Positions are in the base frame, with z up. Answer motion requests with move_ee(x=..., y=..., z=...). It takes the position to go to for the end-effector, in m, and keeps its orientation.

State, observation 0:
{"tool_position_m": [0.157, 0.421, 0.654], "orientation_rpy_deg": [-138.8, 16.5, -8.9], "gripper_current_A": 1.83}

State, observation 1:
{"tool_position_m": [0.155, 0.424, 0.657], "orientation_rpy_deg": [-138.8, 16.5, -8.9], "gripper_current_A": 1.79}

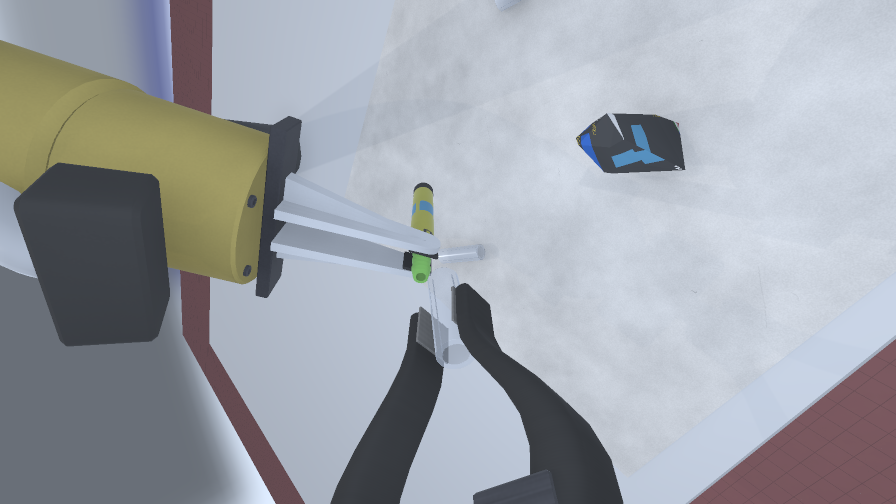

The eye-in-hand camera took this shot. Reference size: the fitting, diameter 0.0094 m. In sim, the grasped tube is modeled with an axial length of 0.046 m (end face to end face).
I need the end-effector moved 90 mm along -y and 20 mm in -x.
move_ee(x=0.135, y=0.334, z=0.657)
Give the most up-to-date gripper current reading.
1.79 A
